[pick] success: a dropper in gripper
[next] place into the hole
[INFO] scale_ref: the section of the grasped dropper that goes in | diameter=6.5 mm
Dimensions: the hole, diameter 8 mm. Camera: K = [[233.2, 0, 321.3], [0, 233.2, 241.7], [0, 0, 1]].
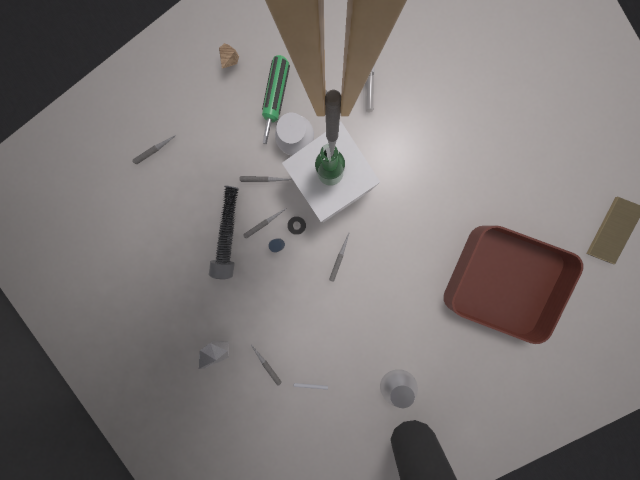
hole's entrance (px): (329, 152)
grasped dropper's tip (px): (331, 155)
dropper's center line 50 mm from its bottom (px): (332, 120)
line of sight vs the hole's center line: 17°
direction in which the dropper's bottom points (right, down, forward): [0.03, 0.01, 1.00]
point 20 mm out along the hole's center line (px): (328, 143)
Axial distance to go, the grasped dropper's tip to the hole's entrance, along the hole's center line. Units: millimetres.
Can't tell exactly from this far: roughly 0 to 19 mm. A closer look would help.
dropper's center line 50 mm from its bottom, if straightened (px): (330, 128)
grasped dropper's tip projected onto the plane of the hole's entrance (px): (331, 157)
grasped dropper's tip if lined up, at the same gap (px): (328, 150)
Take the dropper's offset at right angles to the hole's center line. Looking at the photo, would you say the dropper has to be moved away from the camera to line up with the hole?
Yes
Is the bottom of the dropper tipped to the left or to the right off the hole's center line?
left
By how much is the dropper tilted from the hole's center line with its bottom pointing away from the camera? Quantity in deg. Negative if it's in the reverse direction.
-5
